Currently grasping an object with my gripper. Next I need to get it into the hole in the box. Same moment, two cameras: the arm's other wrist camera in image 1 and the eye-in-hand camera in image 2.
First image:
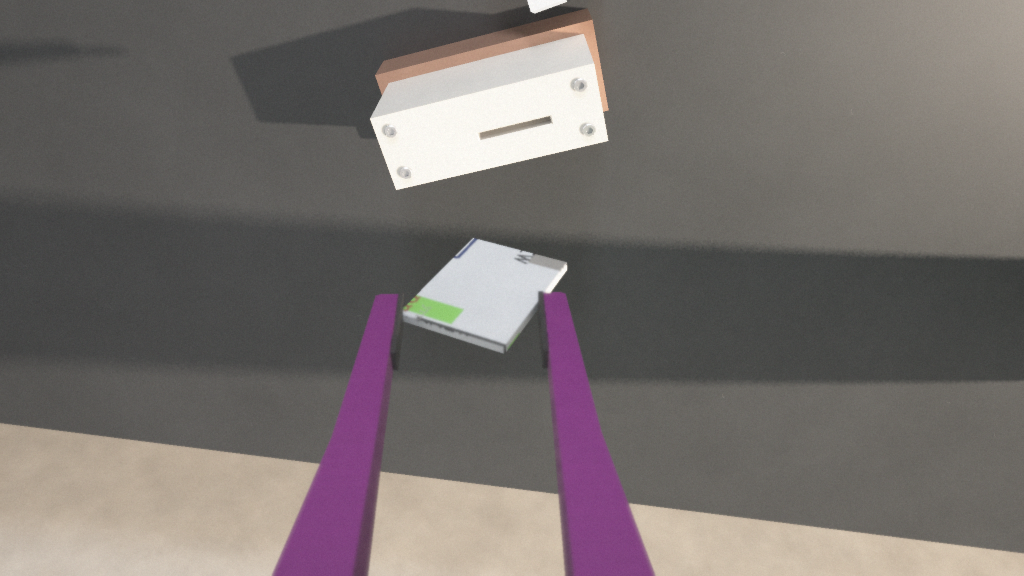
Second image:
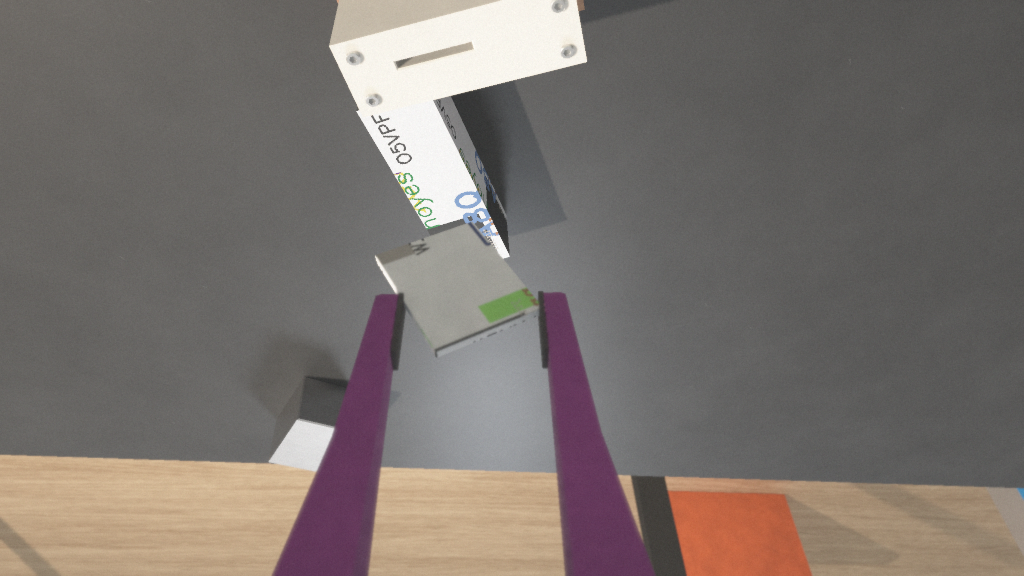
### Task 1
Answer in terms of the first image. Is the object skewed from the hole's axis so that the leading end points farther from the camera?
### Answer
No

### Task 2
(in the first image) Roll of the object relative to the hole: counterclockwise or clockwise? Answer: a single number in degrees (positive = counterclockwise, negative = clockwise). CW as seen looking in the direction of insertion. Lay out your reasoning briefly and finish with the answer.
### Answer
Across its leading end, its midline runs from (473, 241) to (567, 265)
Matched to the hole, that would run from (475, 252) to (566, 254)
So it's rolled about 14° clockwise
Final answer: -14

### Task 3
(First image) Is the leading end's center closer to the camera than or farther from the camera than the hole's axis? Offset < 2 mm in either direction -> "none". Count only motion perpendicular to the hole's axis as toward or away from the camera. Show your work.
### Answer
The first image: leading end at (519, 253), hole at (514, 128)
The second image: leading end at (425, 240), hole at (434, 56)
Let g be the gap along the axis, d the offset away from the first image's camera, and s the offset to the right in the first image
s ≈ 1.1 mm
In the first image it looks 28.2 mm out along the axis: 0.34 g + 0.94 d - 0.01 s = 28.2
In the second image it looks 40.1 mm out along the axis: 0.49 g - 0.86 d + 0.09 s = 40.1
Solving: g = 82.2 mm, d = 0.3 mm
Final answer: none

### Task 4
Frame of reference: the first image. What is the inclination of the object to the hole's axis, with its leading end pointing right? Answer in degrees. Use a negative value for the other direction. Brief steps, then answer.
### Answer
Leading end at (519, 253)
30 mm back along its center line: (455, 327)
If it were straight, that would be at (520, 329)
The difference has a component of 65.6 px left
At about 5.04 px/mm, that's 65.6 / 5.04 = 13.0 mm
Its tail end leans asin(13.0 / 30) = 26° that way, so its leading end points right
Final answer: 26

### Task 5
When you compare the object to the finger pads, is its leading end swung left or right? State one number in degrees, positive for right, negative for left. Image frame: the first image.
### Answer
28
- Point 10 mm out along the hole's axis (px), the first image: (514, 139)
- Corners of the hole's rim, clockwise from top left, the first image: (477, 133), (550, 116), (551, 123), (479, 140)
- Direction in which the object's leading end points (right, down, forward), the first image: [0.44, -0.53, 0.73]
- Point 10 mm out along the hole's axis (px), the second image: (434, 73)
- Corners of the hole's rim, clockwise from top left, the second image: (395, 62), (471, 42), (474, 49), (398, 69)
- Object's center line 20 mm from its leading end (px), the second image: (464, 295)
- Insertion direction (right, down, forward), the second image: [-0.06, -0.74, 0.67]
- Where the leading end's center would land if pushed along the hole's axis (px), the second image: (430, 54)
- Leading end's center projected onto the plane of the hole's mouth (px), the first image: (518, 130)

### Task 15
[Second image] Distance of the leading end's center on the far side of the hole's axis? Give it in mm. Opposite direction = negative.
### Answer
-0.4

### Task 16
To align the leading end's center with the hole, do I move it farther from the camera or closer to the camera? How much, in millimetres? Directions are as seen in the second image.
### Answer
0.4 mm farther
